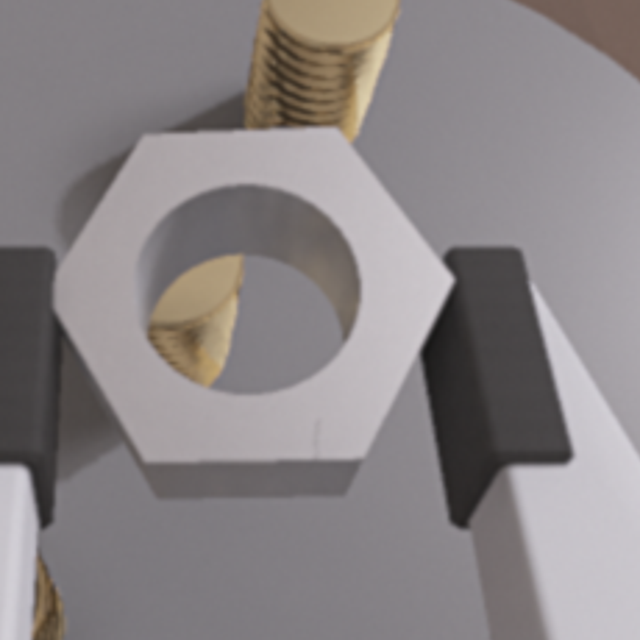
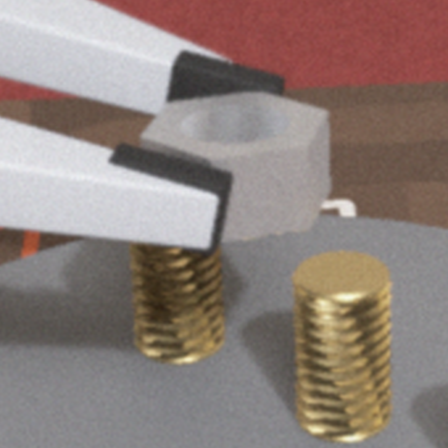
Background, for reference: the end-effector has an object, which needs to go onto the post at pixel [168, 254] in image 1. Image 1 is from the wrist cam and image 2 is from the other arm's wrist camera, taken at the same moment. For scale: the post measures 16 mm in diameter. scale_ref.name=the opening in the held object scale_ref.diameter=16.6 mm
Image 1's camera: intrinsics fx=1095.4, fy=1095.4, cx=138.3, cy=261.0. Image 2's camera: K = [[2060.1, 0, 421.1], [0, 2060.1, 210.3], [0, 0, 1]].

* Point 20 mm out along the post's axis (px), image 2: (339, 159)
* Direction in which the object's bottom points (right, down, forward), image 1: [0.08, 0.39, 0.92]
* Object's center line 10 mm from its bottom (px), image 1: (245, 303)
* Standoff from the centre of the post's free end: 14 mm
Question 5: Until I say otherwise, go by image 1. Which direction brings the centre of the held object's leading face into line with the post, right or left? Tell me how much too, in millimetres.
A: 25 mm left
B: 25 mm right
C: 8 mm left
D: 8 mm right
C
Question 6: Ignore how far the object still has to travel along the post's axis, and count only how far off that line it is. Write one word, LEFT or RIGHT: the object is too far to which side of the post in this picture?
RIGHT
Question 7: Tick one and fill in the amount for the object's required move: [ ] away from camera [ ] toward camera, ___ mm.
Away from camera, 14 mm
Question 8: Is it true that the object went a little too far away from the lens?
No
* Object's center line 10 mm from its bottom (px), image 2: (236, 145)
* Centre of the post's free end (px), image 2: (341, 272)
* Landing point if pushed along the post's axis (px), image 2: (243, 283)
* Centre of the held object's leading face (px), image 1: (244, 345)
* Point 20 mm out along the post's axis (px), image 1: (174, 156)
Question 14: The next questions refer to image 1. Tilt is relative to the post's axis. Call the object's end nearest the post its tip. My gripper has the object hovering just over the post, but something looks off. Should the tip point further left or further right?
Further left.
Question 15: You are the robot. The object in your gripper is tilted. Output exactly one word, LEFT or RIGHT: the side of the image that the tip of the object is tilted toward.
RIGHT
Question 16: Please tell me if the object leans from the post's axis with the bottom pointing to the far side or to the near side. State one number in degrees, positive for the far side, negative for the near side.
2
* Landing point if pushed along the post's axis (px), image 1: (231, 394)
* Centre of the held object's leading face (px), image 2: (239, 206)
